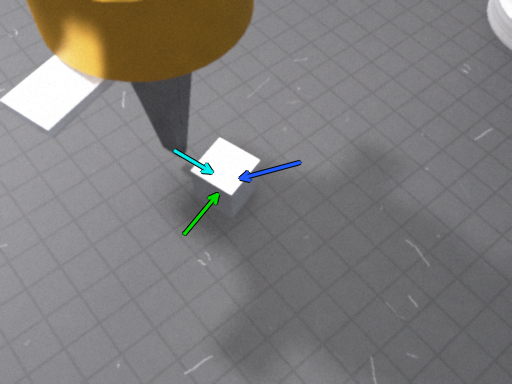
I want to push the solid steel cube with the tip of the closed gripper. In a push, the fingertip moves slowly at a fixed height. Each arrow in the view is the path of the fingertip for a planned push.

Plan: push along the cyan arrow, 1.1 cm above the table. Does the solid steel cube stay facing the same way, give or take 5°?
Yes
